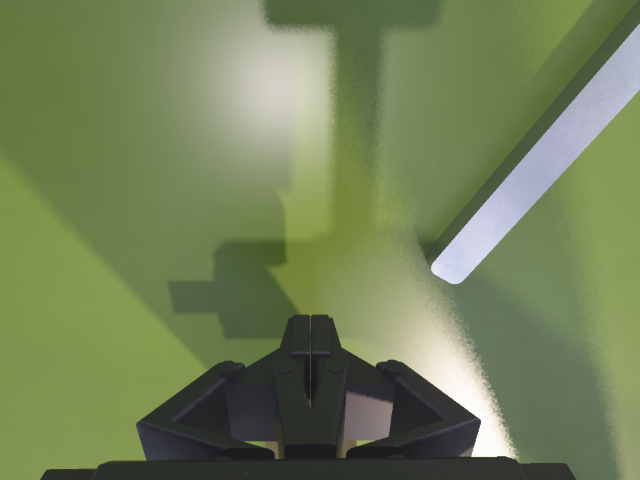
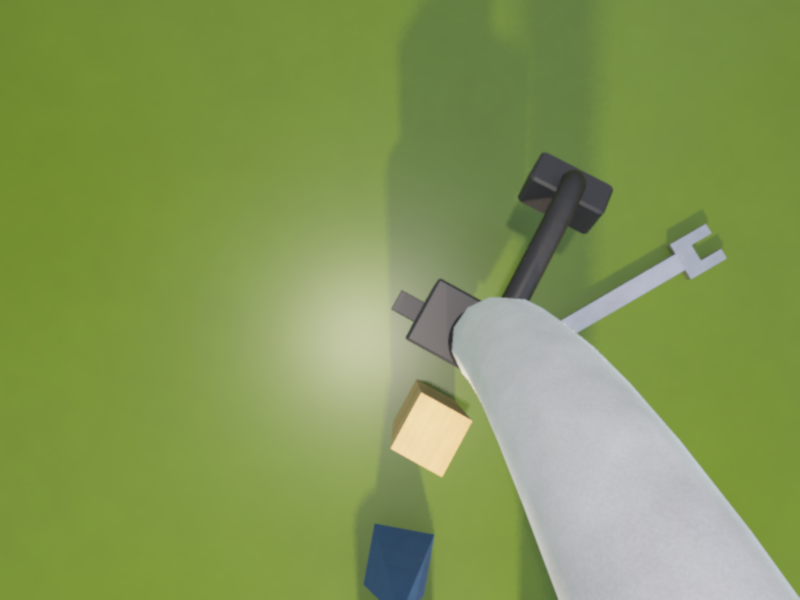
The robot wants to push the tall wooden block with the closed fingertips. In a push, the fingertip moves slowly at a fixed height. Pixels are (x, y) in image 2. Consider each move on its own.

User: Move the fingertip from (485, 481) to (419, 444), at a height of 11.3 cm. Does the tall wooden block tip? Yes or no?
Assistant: Yes

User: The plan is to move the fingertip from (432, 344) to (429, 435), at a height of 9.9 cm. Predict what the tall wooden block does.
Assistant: It starts to tip over.
